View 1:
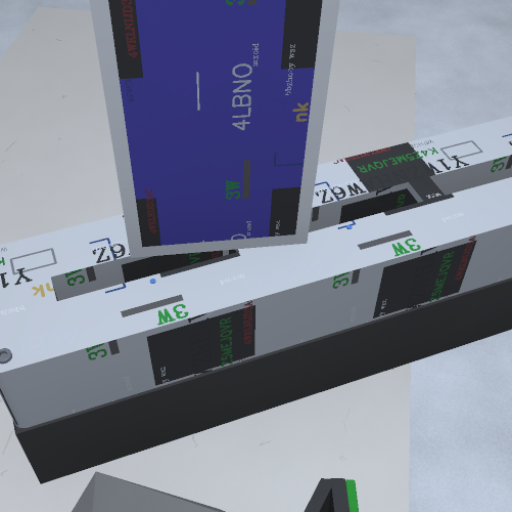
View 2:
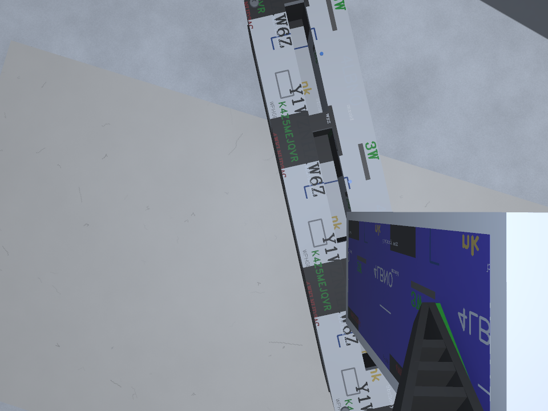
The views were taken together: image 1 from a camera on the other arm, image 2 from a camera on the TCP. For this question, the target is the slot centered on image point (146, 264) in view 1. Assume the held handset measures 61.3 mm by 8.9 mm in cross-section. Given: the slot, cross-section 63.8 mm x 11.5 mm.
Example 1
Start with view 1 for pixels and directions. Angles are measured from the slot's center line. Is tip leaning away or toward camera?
away

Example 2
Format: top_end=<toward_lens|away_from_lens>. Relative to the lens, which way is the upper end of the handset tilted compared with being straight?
top_end=toward_lens

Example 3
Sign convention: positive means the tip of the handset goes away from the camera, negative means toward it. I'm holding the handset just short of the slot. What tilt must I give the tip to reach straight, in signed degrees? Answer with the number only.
-2.4

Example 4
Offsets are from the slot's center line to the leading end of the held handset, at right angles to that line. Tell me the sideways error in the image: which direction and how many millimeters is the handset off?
Right, 26 mm

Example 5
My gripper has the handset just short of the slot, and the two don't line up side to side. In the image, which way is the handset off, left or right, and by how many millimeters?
Right, 26 mm

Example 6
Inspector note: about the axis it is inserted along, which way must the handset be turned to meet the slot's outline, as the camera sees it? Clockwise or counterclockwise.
counterclockwise

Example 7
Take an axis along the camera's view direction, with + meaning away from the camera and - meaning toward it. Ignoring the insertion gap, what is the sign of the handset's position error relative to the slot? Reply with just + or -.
+

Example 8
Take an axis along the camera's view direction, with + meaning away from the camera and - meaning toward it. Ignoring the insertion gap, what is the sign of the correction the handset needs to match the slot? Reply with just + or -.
-
